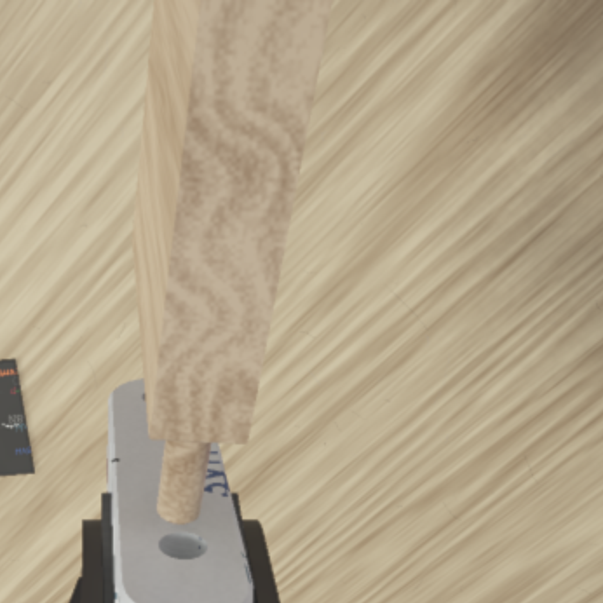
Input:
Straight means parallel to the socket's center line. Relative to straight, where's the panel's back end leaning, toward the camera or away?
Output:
It's leaning toward the camera.
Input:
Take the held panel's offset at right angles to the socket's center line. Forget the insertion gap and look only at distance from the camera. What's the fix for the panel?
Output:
Move it toward the camera.
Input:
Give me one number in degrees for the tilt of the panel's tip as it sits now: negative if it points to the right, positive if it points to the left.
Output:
+4°
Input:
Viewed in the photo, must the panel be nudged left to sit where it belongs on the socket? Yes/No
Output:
No
